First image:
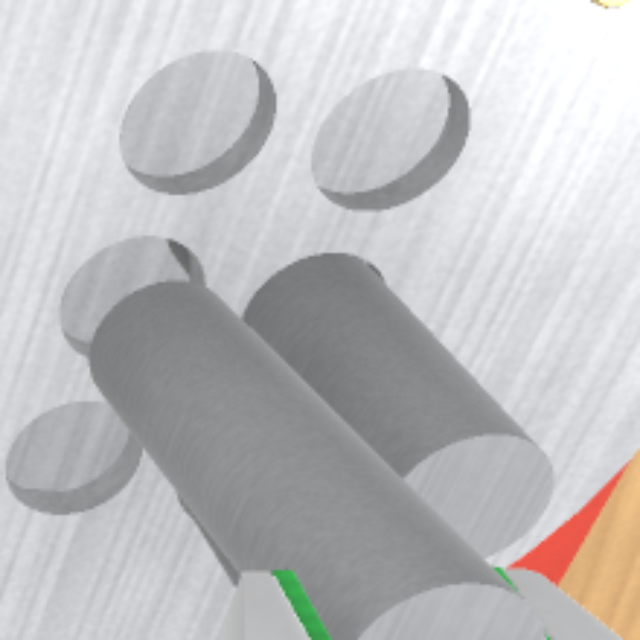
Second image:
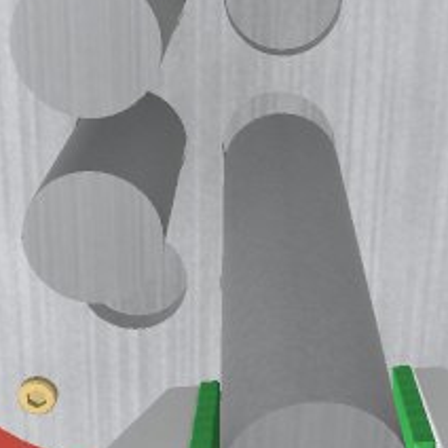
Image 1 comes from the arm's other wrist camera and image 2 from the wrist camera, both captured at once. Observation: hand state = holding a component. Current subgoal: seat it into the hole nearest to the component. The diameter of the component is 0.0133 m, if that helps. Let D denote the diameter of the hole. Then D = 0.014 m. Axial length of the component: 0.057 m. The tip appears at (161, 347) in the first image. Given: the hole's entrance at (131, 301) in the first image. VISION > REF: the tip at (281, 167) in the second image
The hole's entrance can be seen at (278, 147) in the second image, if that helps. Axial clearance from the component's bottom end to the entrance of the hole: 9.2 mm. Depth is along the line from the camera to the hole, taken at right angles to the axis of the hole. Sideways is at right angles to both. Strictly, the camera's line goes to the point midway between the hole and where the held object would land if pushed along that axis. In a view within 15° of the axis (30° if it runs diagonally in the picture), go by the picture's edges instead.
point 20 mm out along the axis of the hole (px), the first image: (201, 403)
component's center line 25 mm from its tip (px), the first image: (263, 463)
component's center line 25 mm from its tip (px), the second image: (292, 268)
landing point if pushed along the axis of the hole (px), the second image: (279, 146)
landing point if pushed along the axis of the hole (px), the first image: (130, 302)

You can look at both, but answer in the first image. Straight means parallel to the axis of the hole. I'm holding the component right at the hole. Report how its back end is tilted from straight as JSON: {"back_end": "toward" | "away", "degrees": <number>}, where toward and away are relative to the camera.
{"back_end": "toward", "degrees": 5}

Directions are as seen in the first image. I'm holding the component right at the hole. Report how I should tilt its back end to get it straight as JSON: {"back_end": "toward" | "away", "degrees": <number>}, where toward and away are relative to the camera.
{"back_end": "away", "degrees": 5}

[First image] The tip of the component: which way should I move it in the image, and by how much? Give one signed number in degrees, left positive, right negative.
-3°
